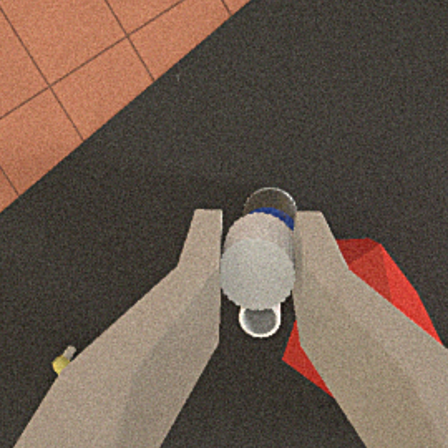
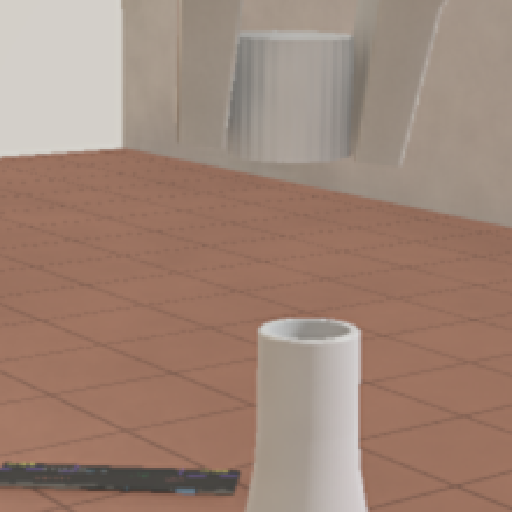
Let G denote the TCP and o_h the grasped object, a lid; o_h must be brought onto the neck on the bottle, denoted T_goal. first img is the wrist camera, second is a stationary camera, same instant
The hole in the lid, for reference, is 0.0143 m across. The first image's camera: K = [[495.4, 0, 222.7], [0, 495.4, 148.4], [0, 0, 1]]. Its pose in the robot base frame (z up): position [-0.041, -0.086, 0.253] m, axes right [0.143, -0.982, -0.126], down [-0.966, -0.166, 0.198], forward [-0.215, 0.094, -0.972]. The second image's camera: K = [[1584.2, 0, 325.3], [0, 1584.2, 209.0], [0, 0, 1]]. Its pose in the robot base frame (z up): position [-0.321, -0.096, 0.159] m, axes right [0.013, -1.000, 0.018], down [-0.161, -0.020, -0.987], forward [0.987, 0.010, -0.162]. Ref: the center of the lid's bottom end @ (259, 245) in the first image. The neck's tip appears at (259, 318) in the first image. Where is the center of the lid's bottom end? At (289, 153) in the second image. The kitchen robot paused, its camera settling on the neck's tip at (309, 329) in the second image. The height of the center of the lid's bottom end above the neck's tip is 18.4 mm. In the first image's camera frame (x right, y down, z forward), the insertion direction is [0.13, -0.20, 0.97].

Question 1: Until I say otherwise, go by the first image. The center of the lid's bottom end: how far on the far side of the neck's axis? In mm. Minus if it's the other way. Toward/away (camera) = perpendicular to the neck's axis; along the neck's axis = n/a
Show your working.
The first image: leading end at (259, 245), neck at (259, 318)
The second image: leading end at (289, 153), neck at (309, 329)
Let g be the gap along the axis, d the offset away from the first image's camera, and s the offset to the right in the first image
s ≈ -2.3 mm
In the first image it looks -18.4 mm out along the axis: 0.51 g + 0.86 d + 0.01 s = -18.4
In the second image it looks 25.5 mm out along the axis: 0.97 g - 0.24 d + 0.01 s = 25.5
Solving: g = 18.3 mm, d = -32.2 mm
So: -32.2
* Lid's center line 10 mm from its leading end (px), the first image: (257, 261)
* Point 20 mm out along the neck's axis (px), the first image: (255, 357)
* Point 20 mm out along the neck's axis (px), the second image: (311, 173)
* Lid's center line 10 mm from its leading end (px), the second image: (290, 84)
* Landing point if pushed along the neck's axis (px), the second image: (287, 277)
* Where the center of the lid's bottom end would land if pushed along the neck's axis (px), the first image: (263, 221)
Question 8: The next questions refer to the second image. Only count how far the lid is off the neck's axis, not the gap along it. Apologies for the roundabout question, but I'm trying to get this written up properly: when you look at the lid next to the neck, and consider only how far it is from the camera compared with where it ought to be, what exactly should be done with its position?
Move it closer to the camera
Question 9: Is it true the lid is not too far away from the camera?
No
